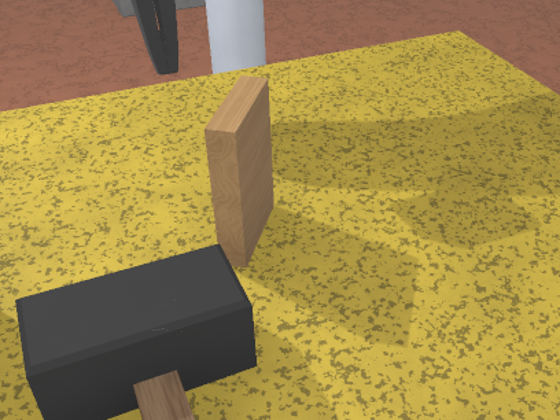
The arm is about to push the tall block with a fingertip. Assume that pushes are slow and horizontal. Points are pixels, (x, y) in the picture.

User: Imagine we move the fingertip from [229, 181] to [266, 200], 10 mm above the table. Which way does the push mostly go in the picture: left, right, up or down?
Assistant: right

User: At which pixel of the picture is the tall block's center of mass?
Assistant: [243, 172]

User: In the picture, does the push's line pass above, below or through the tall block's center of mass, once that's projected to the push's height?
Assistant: Above it

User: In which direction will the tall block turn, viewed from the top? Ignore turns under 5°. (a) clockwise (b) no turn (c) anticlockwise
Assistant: a
